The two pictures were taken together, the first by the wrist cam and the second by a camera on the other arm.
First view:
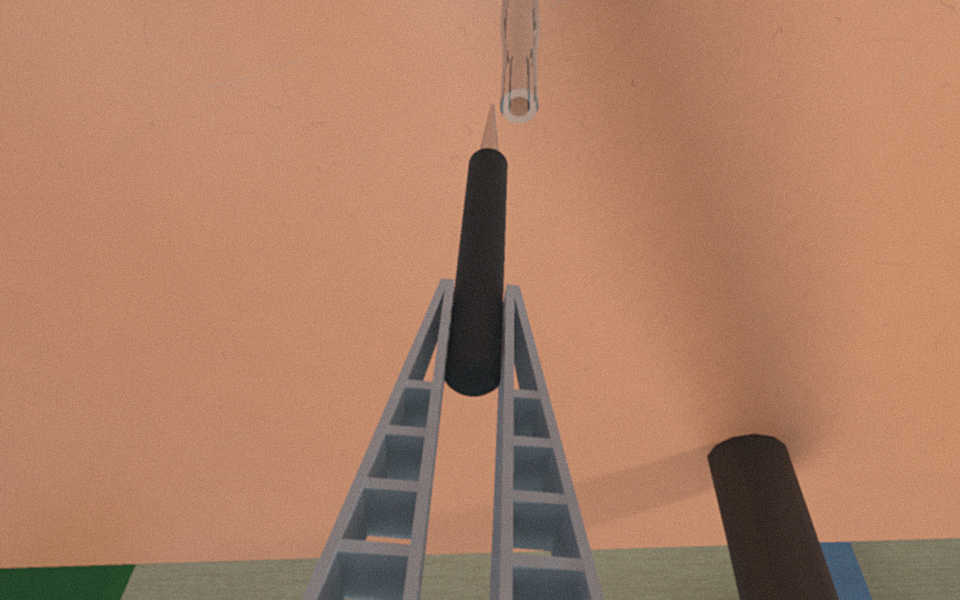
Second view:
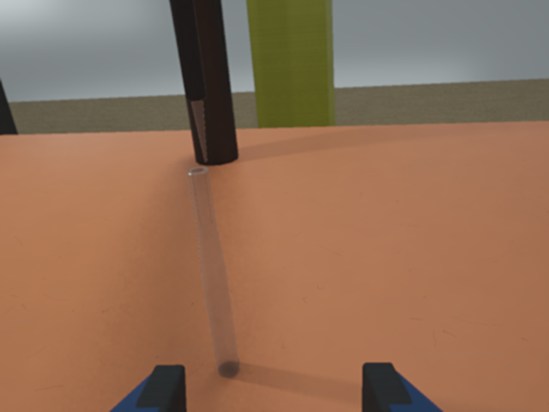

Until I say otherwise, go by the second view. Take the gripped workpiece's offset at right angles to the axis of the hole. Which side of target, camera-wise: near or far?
Near.
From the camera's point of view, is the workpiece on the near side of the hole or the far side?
The near side.
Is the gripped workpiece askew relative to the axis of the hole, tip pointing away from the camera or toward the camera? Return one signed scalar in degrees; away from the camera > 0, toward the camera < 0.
0.0
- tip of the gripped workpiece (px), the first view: [492, 105]
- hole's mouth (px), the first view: [519, 106]
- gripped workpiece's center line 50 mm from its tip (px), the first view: [485, 206]
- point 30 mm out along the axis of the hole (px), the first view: [518, 159]
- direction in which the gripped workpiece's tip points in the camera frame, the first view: [0.05, -0.69, 0.72]
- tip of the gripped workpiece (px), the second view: [205, 161]
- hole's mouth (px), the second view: [197, 170]
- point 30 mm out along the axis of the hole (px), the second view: [188, 113]
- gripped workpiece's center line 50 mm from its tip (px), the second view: [190, 58]
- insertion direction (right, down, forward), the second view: [0.08, 0.91, 0.41]
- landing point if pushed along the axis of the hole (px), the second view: [207, 173]
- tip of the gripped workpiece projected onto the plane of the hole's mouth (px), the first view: [493, 95]
